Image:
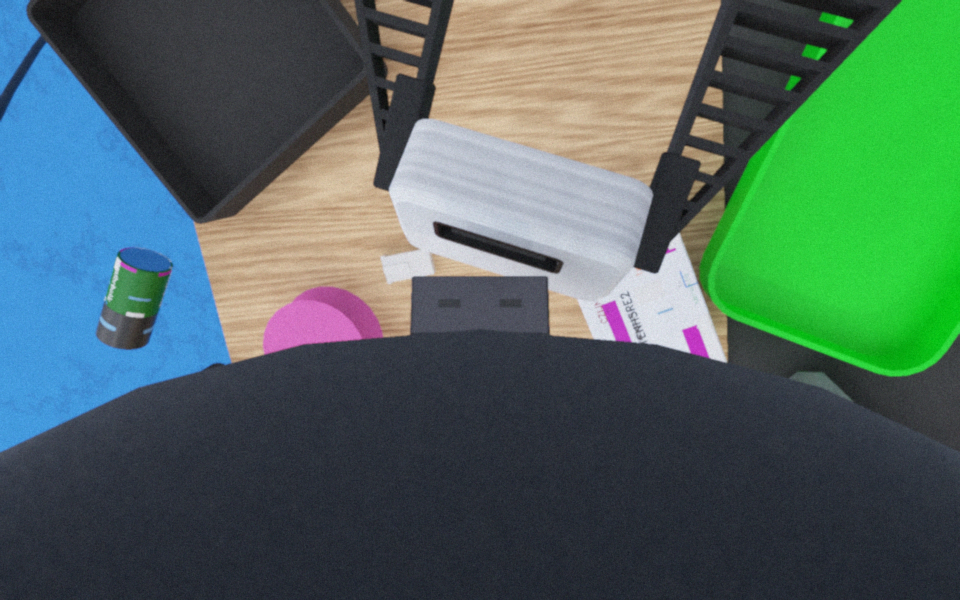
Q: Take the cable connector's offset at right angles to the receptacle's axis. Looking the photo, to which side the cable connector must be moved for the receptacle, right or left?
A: Right

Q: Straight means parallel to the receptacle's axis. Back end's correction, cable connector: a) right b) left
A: b

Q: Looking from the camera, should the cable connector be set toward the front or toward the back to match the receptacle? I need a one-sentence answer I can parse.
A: It should be set toward the back.

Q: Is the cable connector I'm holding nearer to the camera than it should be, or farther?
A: It's nearer than it should be.

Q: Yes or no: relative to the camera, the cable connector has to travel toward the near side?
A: No
